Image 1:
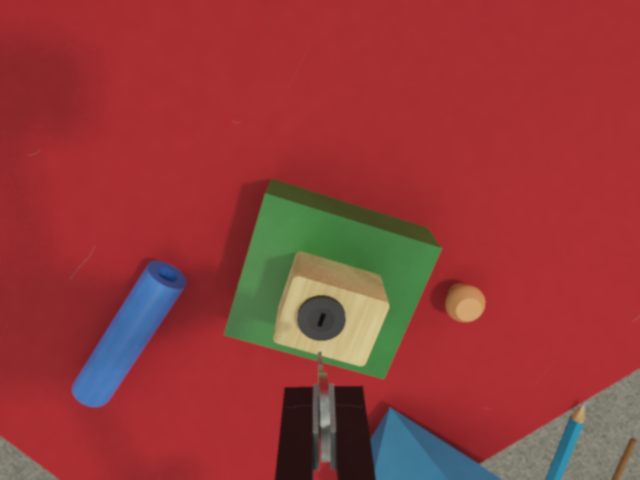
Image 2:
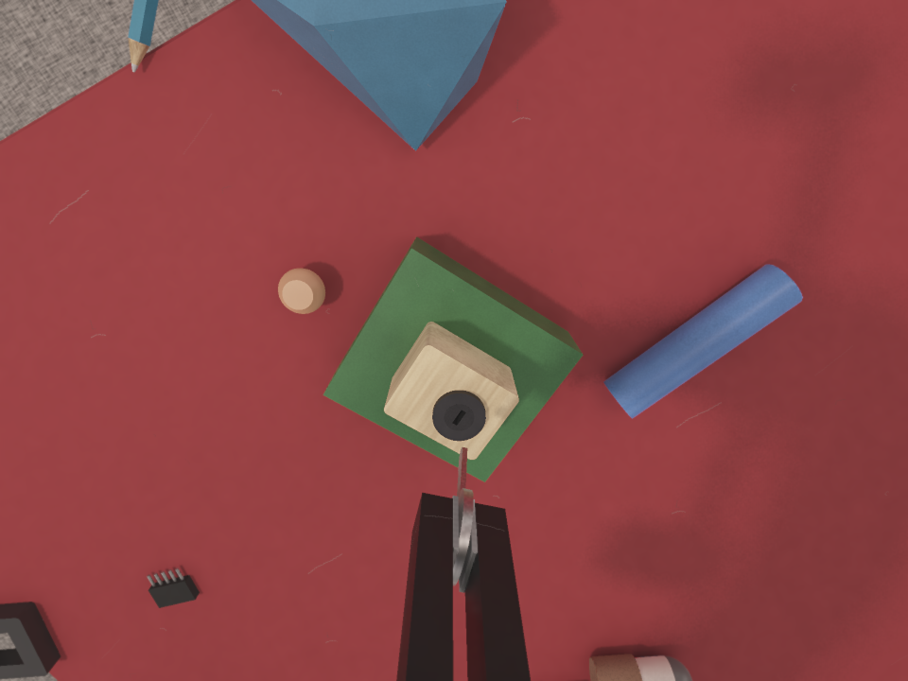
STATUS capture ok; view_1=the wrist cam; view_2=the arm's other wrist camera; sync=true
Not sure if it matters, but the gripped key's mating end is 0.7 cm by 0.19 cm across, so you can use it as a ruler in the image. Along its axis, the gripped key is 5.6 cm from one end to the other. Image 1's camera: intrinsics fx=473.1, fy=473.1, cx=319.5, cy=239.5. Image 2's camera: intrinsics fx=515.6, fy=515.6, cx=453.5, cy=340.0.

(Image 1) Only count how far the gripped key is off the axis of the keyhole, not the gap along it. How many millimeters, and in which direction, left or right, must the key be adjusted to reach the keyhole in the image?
1.0 mm, right
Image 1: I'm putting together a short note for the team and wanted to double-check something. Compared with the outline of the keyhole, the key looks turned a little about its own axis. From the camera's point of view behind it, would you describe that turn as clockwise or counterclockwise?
Counterclockwise
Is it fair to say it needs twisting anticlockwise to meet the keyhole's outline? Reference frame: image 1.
No
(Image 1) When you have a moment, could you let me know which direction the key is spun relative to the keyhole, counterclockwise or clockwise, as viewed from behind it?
Counterclockwise
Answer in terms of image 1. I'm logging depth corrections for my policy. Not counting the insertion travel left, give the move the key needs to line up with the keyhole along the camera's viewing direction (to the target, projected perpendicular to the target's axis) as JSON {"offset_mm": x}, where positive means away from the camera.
{"offset_mm": -0.9}
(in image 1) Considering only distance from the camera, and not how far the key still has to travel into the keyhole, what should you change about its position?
Move it closer to the camera
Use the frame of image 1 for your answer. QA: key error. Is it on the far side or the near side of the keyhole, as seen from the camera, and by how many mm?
Far side, 0.9 mm
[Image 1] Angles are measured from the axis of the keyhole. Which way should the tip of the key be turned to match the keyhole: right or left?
Right
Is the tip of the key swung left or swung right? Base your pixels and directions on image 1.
It's swung left.
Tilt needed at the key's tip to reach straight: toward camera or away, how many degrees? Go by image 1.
Toward, 5.5°
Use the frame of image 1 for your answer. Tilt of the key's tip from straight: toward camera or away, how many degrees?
Away, 5.5°
